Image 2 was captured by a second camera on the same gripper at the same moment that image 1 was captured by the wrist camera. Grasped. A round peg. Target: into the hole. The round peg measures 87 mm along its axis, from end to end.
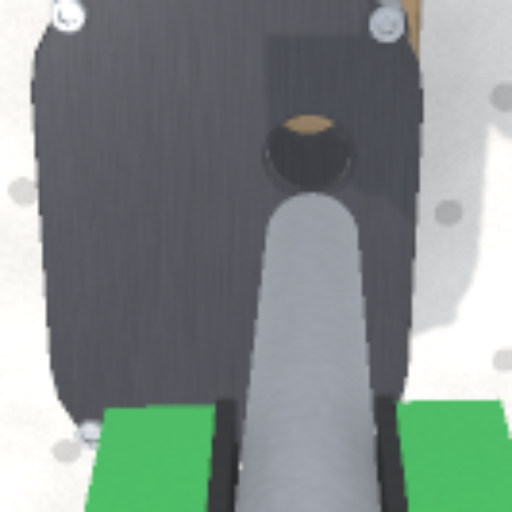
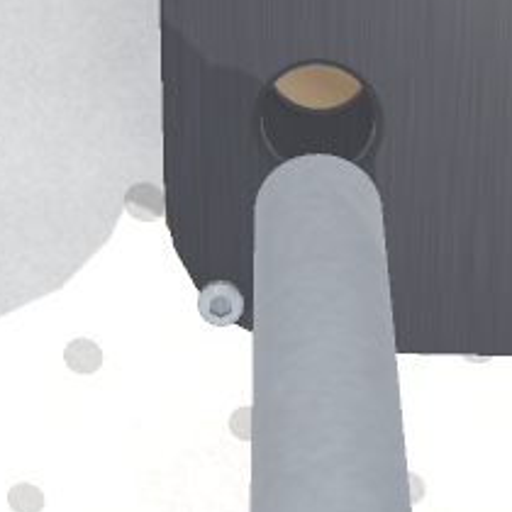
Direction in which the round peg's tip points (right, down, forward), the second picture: [-0.10, -0.58, 0.81]
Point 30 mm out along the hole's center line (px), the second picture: [318, 225]
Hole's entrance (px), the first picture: [309, 157]
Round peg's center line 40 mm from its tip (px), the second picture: [328, 461]
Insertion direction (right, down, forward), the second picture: [-0.08, -0.47, 0.88]
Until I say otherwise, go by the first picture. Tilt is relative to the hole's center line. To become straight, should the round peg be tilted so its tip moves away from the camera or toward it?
It should be tilted so its tip moves toward the camera.
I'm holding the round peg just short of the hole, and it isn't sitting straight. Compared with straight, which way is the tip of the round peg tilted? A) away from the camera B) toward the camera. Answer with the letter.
A
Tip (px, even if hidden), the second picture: [318, 209]
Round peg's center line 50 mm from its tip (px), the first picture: [309, 392]
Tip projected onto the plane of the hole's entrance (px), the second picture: [318, 122]
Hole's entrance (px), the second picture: [318, 124]
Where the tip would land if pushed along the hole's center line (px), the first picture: [309, 158]
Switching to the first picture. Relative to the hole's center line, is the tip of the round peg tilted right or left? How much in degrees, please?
Right, 1°
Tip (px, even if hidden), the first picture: [312, 235]
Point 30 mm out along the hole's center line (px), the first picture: [312, 247]
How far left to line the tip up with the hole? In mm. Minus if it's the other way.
0.0
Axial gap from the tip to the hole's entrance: 26.3 mm
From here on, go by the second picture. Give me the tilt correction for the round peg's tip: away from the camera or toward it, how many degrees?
Away from the camera, 7°
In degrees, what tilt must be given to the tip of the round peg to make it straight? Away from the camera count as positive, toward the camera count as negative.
+7°
